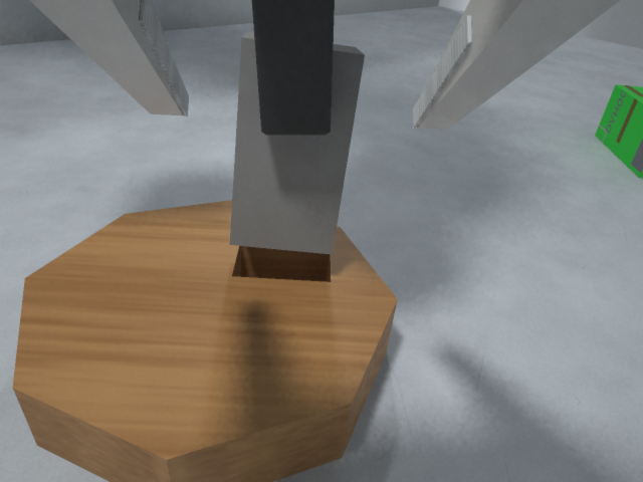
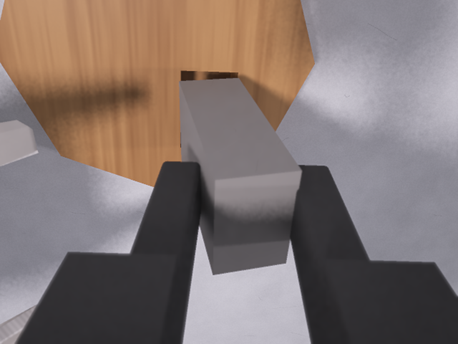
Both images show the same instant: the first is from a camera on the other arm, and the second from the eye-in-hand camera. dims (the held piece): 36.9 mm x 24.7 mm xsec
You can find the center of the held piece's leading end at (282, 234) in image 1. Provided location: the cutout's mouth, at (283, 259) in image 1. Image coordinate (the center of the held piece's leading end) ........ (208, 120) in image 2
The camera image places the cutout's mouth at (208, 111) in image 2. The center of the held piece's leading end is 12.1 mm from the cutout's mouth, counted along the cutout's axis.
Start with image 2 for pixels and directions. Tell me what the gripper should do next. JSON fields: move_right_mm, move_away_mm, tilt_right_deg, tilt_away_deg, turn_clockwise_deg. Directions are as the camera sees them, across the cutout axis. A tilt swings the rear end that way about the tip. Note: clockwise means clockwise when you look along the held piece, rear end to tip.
{"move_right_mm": 0.3, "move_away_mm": 1.0, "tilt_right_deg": -7, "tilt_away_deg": -5, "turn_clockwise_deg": 2}

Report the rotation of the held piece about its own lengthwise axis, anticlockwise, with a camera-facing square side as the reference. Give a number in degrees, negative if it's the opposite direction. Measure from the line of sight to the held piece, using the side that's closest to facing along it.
-21
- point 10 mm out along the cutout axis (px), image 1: (284, 238)
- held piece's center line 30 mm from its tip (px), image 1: (290, 159)
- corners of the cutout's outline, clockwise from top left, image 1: (240, 239), (329, 244), (330, 282), (231, 276)
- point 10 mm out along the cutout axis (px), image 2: (209, 120)
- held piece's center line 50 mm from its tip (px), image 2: (238, 189)
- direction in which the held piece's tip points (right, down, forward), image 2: [-0.24, -0.56, 0.80]
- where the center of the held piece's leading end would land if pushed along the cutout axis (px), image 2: (207, 109)
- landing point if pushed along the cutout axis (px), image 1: (281, 260)
